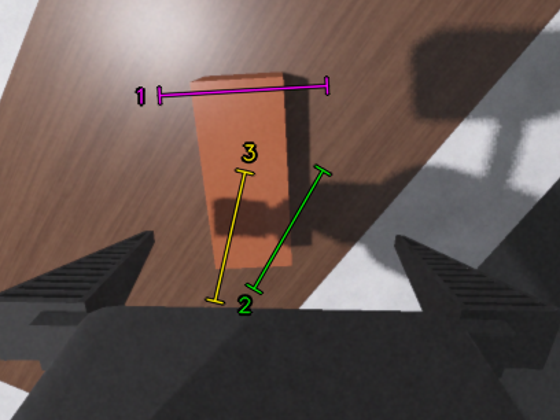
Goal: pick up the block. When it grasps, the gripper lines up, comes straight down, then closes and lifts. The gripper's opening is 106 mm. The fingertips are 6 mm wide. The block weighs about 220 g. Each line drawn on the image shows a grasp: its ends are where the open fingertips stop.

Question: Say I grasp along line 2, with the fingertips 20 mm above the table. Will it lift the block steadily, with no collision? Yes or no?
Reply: No
